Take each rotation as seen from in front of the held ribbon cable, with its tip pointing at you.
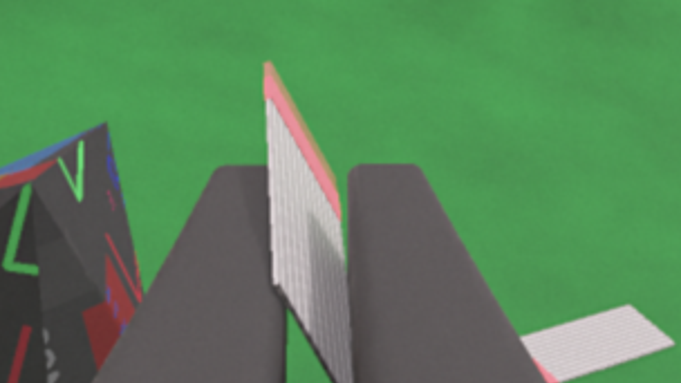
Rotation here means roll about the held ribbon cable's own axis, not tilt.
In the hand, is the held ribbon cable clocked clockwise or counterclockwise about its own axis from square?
Clockwise
